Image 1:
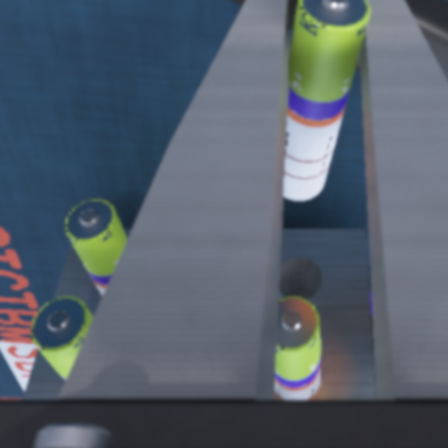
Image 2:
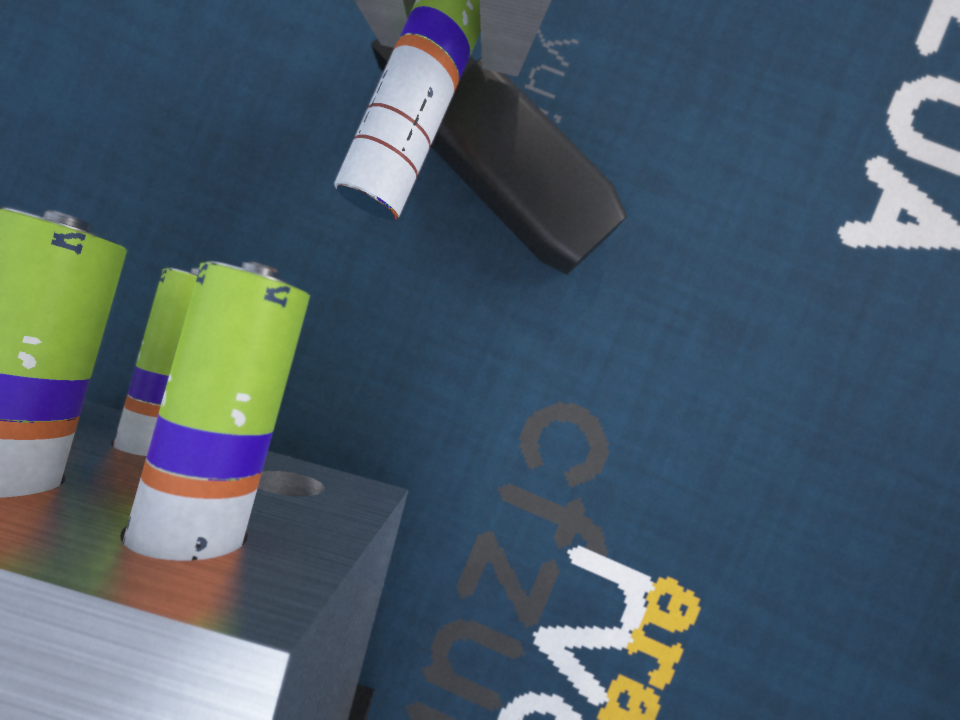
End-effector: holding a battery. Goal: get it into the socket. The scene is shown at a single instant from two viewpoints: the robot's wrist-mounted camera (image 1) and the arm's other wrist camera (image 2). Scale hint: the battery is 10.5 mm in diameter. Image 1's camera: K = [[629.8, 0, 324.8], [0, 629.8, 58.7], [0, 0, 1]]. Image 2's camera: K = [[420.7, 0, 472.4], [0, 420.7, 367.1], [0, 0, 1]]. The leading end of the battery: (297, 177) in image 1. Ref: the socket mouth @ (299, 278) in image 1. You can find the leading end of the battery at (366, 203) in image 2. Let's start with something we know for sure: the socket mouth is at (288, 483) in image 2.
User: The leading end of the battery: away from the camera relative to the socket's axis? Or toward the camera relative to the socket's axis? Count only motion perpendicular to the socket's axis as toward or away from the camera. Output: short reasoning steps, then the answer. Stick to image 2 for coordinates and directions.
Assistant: Image 2: tip at (366, 203), socket at (288, 483)
Image 1: tip at (297, 177), socket at (299, 278)
Let g be the gap along the axis, d the offset away from image 2's camera, and s the offset to the right in image 2
s ≈ 0.3 mm
In image 2 it looks 42.4 mm out along the axis: 0.95 g + 0.31 d = 42.4
In image 1 it looks 18.3 mm out along the axis: 0.44 g + 0.86 d + 0.26 s = 18.3
Solving: g = 45.3 mm, d = -2.0 mm
=> Toward
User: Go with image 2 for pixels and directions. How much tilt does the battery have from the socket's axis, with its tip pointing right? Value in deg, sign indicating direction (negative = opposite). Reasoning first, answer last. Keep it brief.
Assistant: Tip at (366, 203)
30 mm back along its center line: (443, 29)
If it were straight, that would be at (415, 20)
The difference has a component of 29.5 px right
At about 6.86 px/mm, that's 29.5 / 6.86 = 4.3 mm
Its back end leans asin(4.3 / 30) = 8° that way, so its tip points left
=> -8
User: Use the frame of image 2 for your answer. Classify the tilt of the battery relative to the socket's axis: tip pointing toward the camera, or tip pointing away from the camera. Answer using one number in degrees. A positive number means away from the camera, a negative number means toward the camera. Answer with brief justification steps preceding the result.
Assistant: If it were straight, the battery would be seen about 108° from end-on
It's seen about 104° from end-on
Its back end leans 108 - 104 = 4° toward the camera, so its tip points away from the camera
=> 4
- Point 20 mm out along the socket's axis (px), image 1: (296, 237)
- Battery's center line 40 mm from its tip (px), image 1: (330, 24)
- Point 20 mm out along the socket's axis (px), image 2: (321, 359)
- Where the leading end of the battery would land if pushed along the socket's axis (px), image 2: (289, 486)
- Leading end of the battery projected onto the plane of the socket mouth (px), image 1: (303, 284)
